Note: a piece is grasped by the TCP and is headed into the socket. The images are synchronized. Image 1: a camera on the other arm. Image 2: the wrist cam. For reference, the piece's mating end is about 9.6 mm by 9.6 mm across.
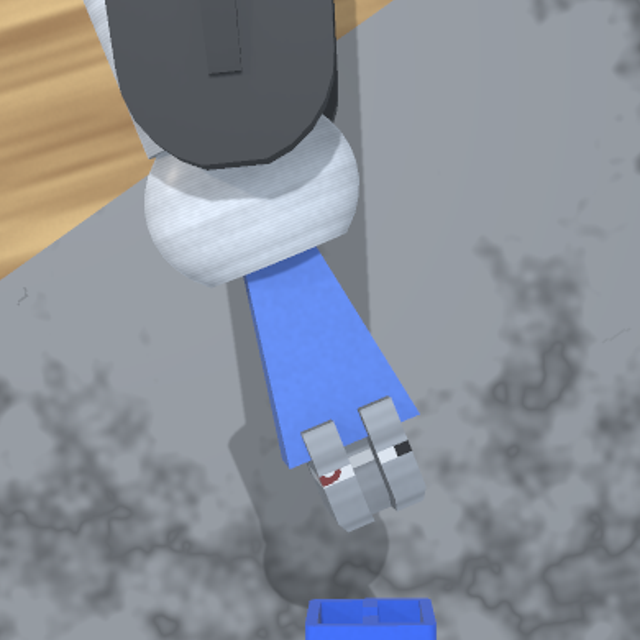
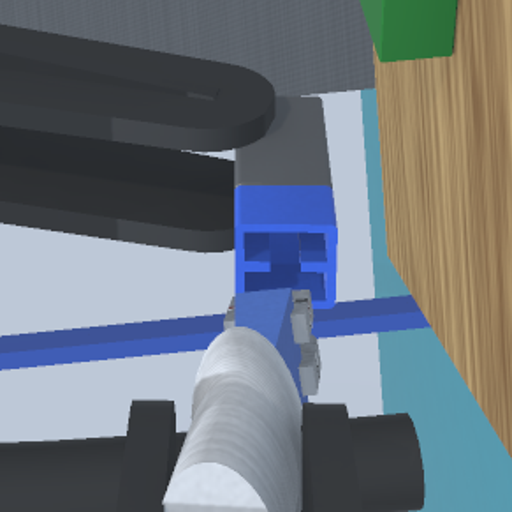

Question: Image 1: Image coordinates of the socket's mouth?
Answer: (370, 611)
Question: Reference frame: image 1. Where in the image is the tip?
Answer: (378, 508)
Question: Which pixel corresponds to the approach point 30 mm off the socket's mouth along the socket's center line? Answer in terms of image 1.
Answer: (364, 325)
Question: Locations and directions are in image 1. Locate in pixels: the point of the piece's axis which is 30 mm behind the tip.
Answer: (269, 237)
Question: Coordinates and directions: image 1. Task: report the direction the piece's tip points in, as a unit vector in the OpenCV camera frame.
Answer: [0.37, 0.92, 0.15]
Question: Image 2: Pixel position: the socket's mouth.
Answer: (285, 267)
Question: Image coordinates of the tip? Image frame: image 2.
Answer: (277, 327)
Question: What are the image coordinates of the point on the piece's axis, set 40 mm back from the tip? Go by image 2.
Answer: (244, 461)
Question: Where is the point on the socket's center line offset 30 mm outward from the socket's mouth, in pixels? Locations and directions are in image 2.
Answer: (294, 430)
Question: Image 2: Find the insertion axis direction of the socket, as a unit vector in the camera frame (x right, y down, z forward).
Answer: [0.07, -0.42, 0.91]
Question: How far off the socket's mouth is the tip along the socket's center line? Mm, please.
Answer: 11.1 mm
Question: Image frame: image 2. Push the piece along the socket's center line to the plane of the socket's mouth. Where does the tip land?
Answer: (275, 273)
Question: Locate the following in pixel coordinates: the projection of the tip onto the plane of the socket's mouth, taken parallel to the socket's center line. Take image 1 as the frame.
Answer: (380, 614)
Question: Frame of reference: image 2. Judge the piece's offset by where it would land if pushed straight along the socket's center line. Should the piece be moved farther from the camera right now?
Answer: No
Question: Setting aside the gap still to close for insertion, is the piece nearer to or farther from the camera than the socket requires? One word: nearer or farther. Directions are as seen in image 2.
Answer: farther
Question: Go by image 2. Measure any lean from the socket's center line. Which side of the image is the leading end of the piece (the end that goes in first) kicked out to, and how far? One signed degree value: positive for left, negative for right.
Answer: -5°
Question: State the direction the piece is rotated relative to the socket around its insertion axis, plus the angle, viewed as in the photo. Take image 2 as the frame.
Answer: counterclockwise, 10°
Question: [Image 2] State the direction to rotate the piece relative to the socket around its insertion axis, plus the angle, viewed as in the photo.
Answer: clockwise, 10°
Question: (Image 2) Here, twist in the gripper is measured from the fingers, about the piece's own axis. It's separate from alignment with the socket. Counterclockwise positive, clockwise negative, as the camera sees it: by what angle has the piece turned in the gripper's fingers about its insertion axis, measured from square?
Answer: 8°
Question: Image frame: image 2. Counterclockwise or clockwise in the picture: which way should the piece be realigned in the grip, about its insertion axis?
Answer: clockwise
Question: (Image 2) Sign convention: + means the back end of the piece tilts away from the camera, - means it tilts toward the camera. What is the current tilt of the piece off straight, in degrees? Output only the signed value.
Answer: -21
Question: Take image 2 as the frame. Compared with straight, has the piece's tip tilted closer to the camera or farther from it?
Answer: Farther from the camera.
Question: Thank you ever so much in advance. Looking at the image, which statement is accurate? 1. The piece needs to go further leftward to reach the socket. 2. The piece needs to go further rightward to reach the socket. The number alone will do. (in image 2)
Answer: 2
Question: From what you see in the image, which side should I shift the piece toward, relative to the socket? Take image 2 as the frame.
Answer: The right
